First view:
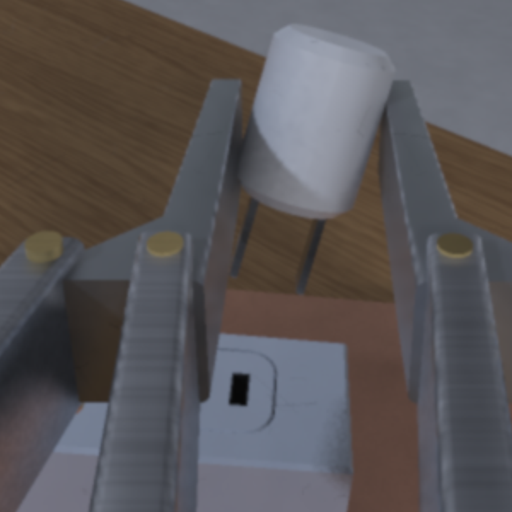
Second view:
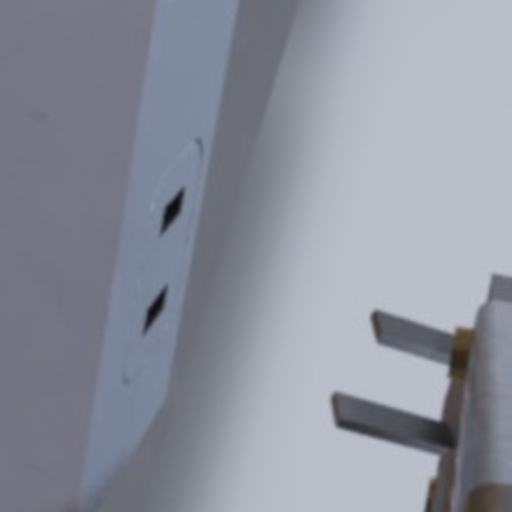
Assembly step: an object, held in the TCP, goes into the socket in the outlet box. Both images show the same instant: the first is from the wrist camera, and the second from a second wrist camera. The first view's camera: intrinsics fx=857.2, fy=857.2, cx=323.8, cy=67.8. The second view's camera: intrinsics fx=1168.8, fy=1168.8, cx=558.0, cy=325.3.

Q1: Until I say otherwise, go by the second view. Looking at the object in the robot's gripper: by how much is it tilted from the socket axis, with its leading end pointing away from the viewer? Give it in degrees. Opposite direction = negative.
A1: -18
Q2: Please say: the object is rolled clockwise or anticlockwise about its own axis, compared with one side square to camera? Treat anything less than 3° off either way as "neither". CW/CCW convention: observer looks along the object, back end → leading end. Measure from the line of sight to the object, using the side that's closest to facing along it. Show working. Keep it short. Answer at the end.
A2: Across its leading end, its midline runs from [331, 413] to [376, 320]
Square to the camera, that would run from [336, 422] to [370, 312]
So it's rolled about 27° anticlockwise
Answer: anticlockwise
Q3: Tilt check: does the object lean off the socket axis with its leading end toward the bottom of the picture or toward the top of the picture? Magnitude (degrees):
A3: 3° up
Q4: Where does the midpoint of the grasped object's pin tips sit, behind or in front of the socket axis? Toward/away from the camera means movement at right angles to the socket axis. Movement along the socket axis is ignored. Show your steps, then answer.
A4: The second view: leading end at [353, 367], socket at [164, 260]
The first view: leading end at [266, 279], socket at [207, 386]
Let g be the gap along the axis, d the offset away from the second view's camera, and s the offset downward in the second view
s ≈ 6.7 mm
In the second view it looks 24.8 mm out along the axis: 0.98 g + 0.19 d = 24.8
In the first view it looks 9.4 mm across the axis (right is positive): 0.49 d + 0.87 s = 9.4
Solving: g = 23.9 mm, d = 7.3 mm
Answer: behind
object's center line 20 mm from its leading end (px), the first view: [296, 180]
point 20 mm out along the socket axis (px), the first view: [213, 304]
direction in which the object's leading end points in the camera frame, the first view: [-0.28, 0.95, 0.13]
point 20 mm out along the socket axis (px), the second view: [334, 305]
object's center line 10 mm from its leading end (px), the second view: [425, 389]
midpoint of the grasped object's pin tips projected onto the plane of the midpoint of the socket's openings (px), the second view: [160, 318]
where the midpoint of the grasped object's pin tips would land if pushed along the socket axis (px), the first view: [255, 376]
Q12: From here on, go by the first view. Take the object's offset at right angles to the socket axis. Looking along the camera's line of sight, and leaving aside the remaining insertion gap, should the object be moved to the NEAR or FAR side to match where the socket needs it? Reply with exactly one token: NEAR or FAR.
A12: NEAR
